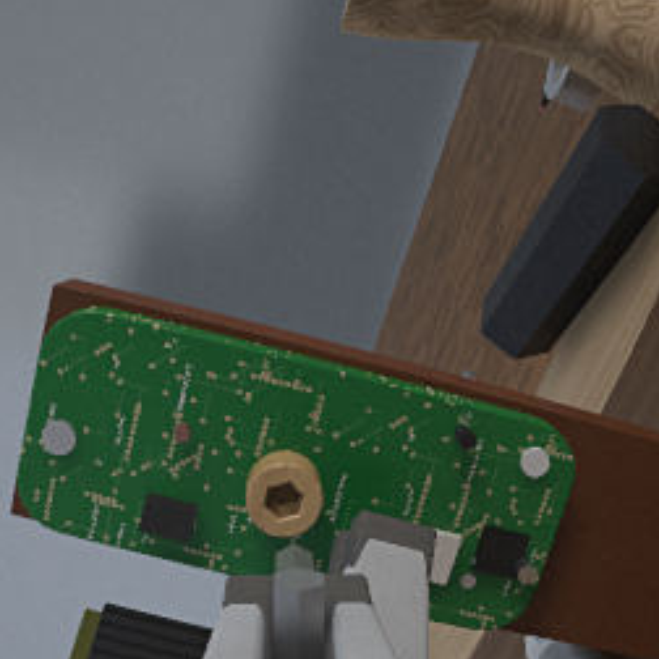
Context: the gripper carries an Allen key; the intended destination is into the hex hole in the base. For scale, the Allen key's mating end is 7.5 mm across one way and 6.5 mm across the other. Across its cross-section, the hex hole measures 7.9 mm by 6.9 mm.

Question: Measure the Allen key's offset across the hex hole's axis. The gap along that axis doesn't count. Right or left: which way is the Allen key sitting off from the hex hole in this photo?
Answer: right
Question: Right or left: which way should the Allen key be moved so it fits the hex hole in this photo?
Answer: left
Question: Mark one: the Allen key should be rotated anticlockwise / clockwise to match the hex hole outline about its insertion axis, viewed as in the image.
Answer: clockwise
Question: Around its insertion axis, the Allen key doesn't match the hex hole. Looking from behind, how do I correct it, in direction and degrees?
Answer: Clockwise by 15°
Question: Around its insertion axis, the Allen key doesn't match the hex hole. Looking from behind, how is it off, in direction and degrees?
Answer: Counter-clockwise by 15°
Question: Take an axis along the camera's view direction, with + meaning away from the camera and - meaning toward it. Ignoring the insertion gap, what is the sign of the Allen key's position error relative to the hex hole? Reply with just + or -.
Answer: +
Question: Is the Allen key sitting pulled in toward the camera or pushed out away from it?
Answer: Pushed out away from the camera, 4.4 mm.
